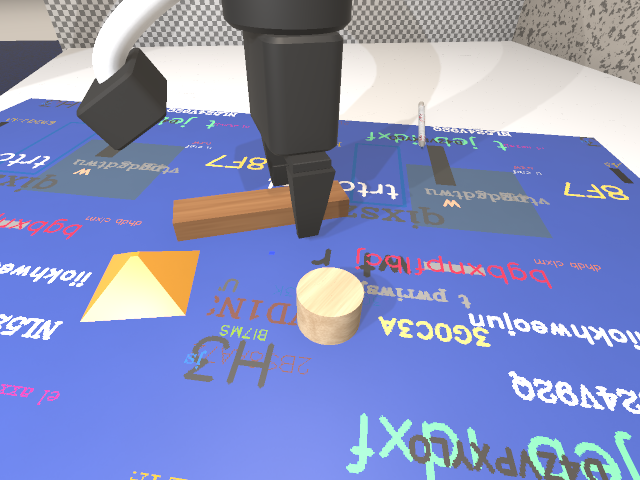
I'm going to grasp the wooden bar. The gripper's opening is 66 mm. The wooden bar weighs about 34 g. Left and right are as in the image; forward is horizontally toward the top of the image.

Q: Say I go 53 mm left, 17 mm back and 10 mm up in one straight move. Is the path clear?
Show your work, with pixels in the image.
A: Path of the gripper's tip: [292, 207] to [214, 206]
Height above the table: 7 mm to 17 mm
Nothing is in the way.
Answer: Yes.
